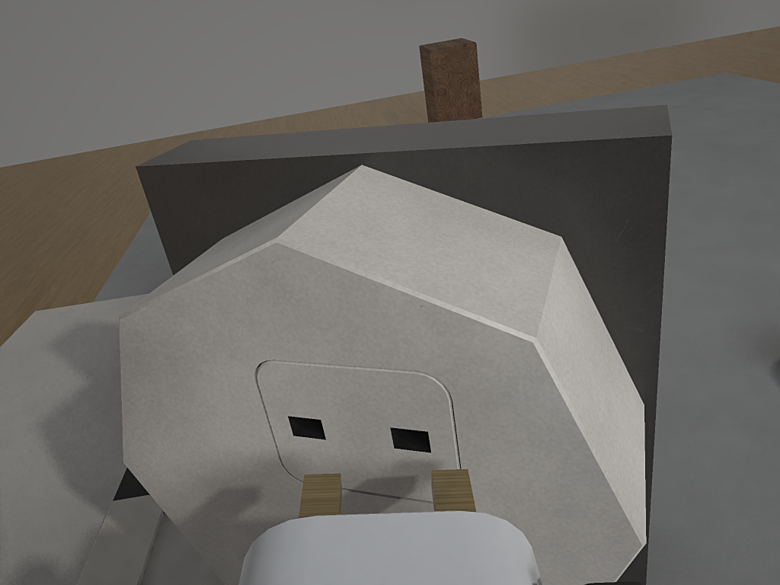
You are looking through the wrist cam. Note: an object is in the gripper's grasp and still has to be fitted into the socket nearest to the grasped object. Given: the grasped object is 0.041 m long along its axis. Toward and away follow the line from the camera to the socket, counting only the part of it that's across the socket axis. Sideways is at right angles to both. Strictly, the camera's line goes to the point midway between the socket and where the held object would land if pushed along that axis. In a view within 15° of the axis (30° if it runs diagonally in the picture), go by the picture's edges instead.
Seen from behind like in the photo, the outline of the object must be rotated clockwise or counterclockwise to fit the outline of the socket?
counterclockwise

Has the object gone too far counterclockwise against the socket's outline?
No

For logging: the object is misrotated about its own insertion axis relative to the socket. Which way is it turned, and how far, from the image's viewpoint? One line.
clockwise 7 degrees

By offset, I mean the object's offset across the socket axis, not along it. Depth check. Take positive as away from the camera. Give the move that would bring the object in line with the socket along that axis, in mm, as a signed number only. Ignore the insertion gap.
+4.7

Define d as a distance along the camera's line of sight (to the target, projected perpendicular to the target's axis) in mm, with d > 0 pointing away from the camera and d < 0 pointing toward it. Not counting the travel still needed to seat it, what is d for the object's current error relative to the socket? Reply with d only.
-4.7

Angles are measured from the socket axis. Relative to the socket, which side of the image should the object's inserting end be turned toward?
Right

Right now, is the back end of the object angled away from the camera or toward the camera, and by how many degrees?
Toward the camera, 11 degrees

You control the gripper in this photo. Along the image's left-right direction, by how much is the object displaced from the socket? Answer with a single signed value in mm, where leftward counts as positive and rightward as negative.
-8.5 mm

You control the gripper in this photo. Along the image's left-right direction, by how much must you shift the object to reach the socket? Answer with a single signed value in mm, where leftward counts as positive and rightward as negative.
+8.5 mm

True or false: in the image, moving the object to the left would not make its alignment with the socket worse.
True
